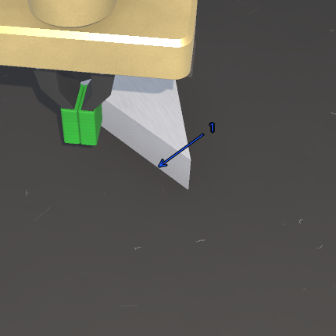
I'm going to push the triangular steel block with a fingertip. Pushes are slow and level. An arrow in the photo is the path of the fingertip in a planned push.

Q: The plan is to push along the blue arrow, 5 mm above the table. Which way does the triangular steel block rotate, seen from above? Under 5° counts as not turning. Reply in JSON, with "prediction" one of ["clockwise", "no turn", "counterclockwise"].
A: {"prediction": "clockwise"}
